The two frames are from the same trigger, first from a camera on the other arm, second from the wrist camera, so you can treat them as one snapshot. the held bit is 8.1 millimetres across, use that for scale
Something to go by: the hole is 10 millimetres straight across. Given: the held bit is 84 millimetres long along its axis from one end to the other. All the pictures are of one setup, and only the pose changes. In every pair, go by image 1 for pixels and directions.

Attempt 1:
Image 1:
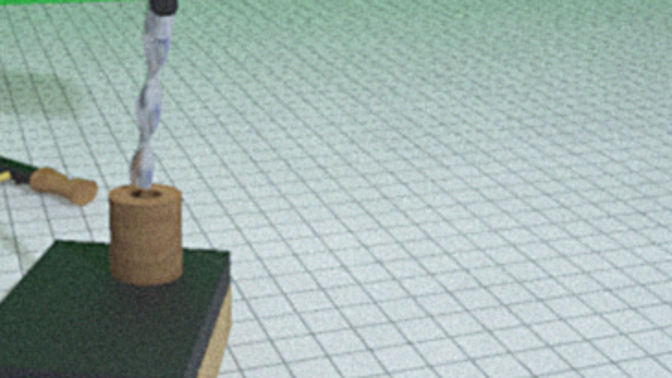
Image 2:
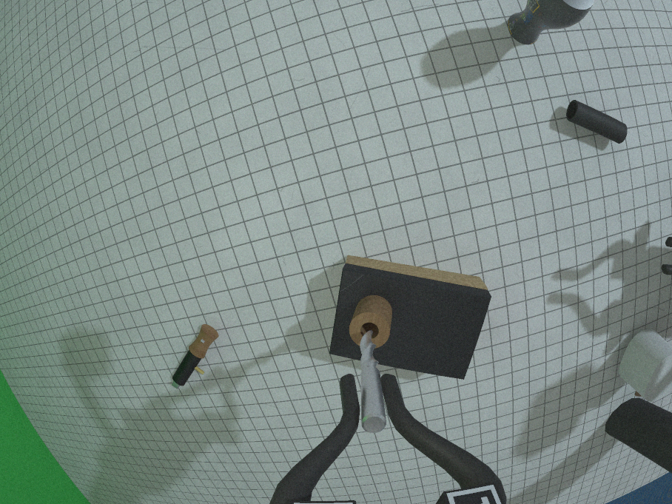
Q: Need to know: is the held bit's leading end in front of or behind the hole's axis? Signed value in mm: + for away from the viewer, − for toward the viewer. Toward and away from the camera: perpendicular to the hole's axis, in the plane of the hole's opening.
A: 0.9

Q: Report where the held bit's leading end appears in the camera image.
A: (139, 183)

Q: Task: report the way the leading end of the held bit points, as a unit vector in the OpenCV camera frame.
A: [-0.18, 0.86, 0.49]

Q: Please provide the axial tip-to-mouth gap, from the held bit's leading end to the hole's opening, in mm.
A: 2.9 mm

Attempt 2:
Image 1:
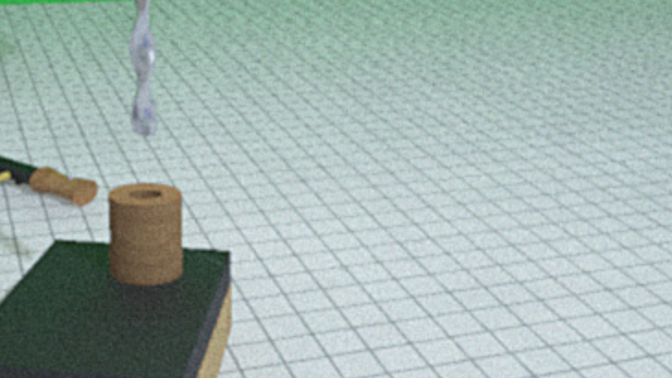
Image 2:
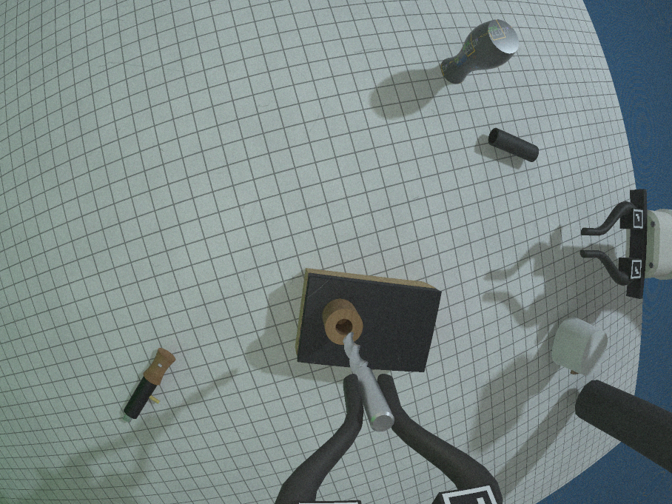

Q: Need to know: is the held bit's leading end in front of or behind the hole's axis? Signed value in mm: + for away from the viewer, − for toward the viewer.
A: 0.0

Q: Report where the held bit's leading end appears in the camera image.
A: (144, 134)

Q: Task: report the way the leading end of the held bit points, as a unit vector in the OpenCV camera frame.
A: [-0.04, 0.93, 0.37]

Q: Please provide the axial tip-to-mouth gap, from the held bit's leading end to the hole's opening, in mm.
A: 18.4 mm

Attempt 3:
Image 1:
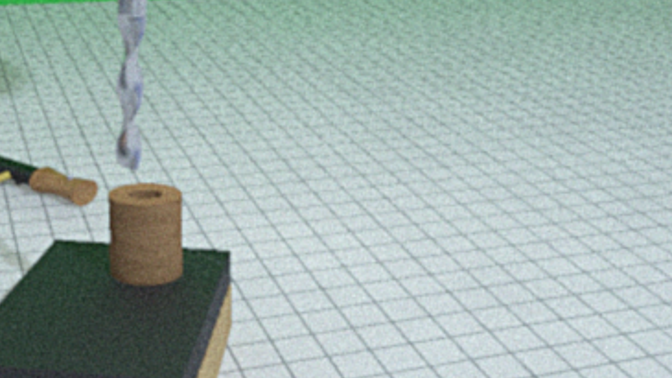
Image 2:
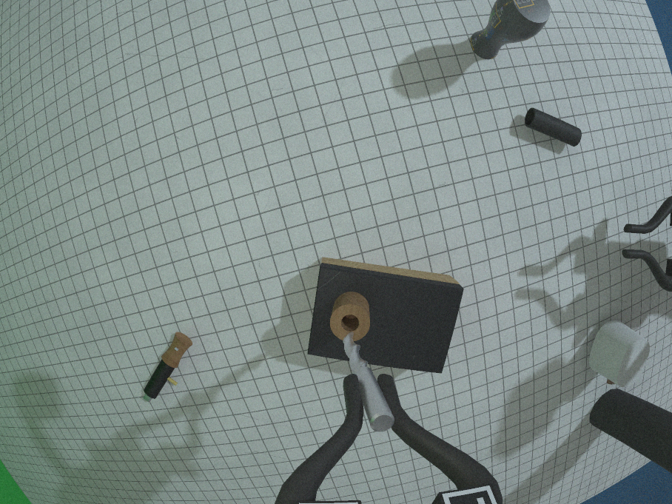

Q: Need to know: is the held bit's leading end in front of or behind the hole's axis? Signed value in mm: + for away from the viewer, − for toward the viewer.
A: 0.9

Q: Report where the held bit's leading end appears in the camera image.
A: (127, 165)

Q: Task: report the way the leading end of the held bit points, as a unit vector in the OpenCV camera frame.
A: [-0.11, 0.85, 0.52]

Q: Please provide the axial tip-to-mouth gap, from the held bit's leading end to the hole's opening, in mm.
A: 8.6 mm
